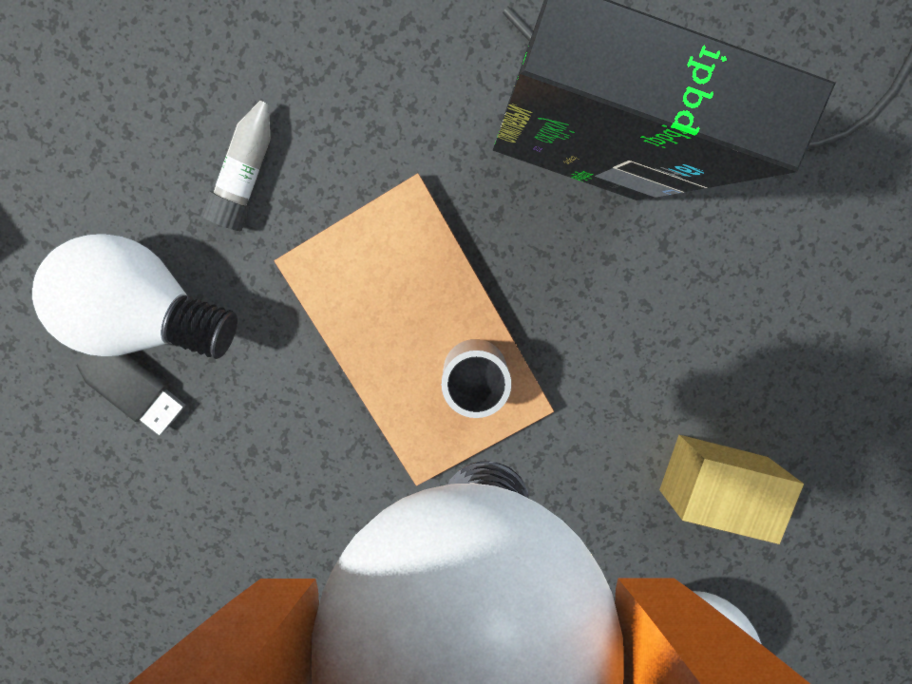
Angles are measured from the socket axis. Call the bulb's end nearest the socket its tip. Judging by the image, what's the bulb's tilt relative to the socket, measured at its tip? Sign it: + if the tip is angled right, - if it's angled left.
6°
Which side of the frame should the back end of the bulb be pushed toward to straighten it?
Right
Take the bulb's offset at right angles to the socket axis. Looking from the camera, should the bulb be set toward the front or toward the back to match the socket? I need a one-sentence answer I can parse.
It should be set toward the front.
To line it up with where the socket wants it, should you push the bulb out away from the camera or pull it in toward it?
Pull in
